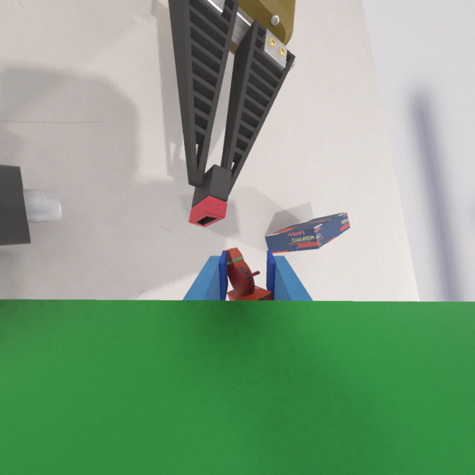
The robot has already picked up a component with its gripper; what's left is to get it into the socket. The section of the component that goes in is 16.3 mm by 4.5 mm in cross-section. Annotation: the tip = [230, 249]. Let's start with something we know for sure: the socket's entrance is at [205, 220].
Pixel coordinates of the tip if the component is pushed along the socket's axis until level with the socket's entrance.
[233, 224]
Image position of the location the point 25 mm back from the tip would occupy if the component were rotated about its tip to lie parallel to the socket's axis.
[222, 304]
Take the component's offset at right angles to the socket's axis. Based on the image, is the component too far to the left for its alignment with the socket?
No
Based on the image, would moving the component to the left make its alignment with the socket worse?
No
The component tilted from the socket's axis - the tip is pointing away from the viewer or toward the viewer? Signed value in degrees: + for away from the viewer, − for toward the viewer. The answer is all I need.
-13
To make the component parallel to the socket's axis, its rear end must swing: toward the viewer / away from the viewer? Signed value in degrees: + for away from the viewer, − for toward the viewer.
-13
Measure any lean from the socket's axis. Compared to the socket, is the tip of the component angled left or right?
Left.
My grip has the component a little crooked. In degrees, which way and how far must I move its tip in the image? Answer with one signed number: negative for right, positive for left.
-29°
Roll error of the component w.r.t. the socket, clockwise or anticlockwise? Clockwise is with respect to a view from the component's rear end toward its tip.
Anticlockwise
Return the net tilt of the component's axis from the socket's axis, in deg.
32°
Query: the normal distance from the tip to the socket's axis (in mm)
13.5 mm
